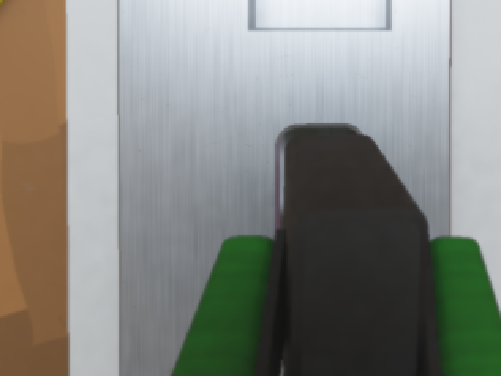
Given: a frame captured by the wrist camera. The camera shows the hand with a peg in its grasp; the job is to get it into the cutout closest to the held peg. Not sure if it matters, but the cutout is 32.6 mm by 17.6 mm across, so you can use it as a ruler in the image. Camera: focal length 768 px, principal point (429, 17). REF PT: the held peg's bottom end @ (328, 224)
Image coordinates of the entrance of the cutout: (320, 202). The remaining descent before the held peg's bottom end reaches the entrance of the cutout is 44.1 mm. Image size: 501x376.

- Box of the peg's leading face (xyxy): [288, 140, 368, 309]
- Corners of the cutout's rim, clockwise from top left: (279, 128), (361, 127), (361, 274), (279, 278)
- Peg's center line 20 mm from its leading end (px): (339, 269)
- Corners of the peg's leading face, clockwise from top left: (292, 141), (368, 140), (363, 305), (288, 309)
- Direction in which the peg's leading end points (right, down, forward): [-0.21, -0.04, 0.98]
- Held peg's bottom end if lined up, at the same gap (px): (318, 274)
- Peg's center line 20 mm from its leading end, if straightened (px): (328, 267)
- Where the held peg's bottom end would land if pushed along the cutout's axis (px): (328, 165)

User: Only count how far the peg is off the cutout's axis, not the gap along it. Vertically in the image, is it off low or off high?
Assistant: High

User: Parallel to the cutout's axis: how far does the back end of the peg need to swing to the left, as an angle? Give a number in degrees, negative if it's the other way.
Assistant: 4

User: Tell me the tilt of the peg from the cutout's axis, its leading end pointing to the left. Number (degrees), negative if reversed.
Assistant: 4

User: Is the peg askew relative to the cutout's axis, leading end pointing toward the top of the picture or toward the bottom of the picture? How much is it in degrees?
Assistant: 1 degree up

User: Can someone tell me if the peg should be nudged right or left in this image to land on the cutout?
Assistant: It should be nudged left.

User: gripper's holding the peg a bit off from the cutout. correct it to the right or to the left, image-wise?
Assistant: to the left
